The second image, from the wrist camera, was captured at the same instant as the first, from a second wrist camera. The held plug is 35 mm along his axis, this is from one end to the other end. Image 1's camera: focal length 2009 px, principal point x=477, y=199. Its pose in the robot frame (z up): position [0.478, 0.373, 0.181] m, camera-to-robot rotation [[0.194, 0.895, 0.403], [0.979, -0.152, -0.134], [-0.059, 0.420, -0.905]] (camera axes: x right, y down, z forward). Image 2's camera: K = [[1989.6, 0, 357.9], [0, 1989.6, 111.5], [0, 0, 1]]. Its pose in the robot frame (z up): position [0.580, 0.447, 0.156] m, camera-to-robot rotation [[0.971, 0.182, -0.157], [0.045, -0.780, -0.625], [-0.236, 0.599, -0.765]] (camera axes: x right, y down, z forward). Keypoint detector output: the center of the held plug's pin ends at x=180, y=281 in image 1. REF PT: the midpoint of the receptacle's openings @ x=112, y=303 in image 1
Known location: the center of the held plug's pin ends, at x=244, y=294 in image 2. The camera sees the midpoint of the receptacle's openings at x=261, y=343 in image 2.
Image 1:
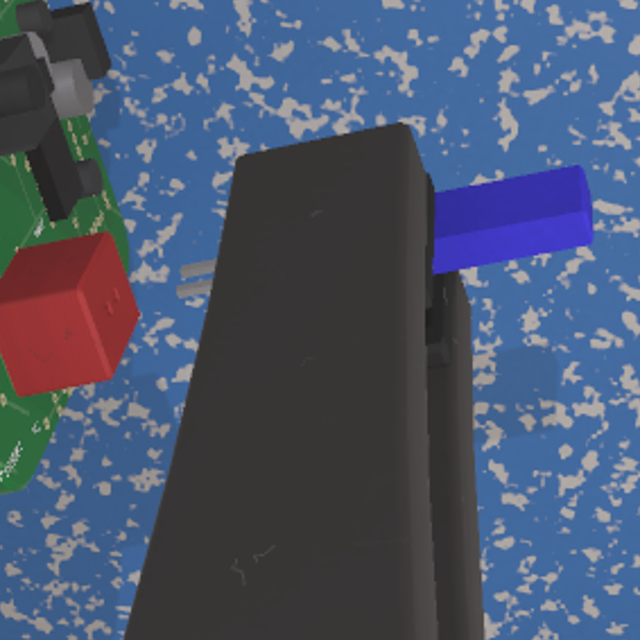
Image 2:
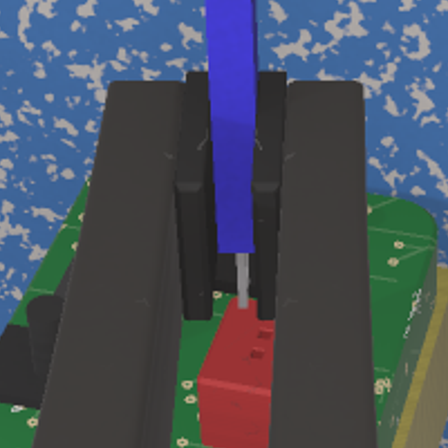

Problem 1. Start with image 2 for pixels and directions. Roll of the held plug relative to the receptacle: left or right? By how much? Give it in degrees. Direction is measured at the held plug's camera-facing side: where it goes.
right, 14°
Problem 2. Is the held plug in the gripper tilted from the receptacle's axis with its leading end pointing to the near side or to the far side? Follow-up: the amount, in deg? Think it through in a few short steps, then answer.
If it were straight, the held plug would be seen about 47° from end-on
It's seen about 46° from end-on
Its rear end leans 47 - 46 = 1° to the near side, so its leading end points to the far side
Answer: far side, 1°
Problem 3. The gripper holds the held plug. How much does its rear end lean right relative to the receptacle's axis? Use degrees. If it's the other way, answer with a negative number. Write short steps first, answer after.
Leading end at x=244, y=294
30 mm back along its center line: x=231, y=14
If it were straight, that would be at x=230, y=13
The difference has a component of 1.1 px right
At about 12.84 px/mm, that's 1.1 / 12.84 = 0.1 mm
Its rear end leans asin(0.1 / 30) = 0° that way
Answer: 0
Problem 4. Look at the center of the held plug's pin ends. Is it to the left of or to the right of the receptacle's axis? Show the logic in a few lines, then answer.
Leading end at x=244, y=294, receptacle at x=261, y=343
Gap along the axis ≈ 6.5 mm
Pushed straight in, it lands at x=246, y=347
Its miss has a component of 14.5 px left
Scale that way ≈ 11.2 px/mm
Offset = 14.5 / 11.2 = 1.3 mm
Answer: left
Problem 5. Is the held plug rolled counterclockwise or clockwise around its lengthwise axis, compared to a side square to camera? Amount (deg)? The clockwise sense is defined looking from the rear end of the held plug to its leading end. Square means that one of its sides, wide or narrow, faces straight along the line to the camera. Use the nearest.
clockwise, 4°
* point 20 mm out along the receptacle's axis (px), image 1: x=340, y=258
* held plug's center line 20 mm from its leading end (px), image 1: x=412, y=237
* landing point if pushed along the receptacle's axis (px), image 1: x=106, y=296
